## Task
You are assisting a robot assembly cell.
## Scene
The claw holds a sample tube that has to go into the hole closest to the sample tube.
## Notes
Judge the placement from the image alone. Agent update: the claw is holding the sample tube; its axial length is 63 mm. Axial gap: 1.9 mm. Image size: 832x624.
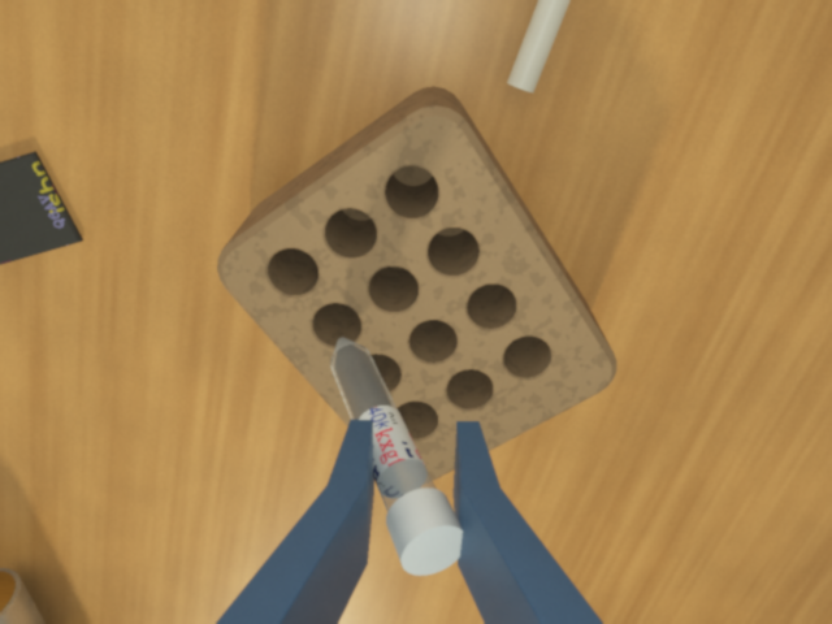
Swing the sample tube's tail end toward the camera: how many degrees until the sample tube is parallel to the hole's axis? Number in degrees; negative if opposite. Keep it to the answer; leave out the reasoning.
+1
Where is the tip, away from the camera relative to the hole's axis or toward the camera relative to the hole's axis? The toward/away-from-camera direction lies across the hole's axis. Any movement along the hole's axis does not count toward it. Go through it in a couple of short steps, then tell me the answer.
Tip at (342, 341), hole at (336, 326)
Gap along the axis ≈ 1.9 mm
Pushed straight in, it lands at (343, 337)
Its miss has a component of 9.8 px away from the camera
Scale that way ≈ 3.67 px/mm
Offset = 9.8 / 3.67 = 2.7 mm
=> Away
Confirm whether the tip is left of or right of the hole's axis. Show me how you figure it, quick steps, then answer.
Tip at (342, 341), hole at (336, 326)
Gap along the axis ≈ 1.9 mm
Pushed straight in, it lands at (343, 337)
Its miss has a component of 8.6 px right
Scale that way ≈ 4.2 px/mm
Offset = 8.6 / 4.2 = 2.0 mm
=> Right
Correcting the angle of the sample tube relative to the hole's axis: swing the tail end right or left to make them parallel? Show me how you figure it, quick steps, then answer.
Tip at (342, 341)
50 mm back along its center line: (408, 493)
If it were straight, that would be at (310, 482)
The difference has a component of 99.9 px right
At about 5.75 px/mm, that's 99.9 / 5.75 = 17.4 mm
Its tail end leans asin(17.4 / 50) = 20° that way, so its tip points left
=> Left
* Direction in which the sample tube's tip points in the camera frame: [-0.33, -0.50, 0.80]
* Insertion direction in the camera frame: [0.01, -0.44, 0.90]
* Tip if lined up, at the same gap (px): (335, 329)
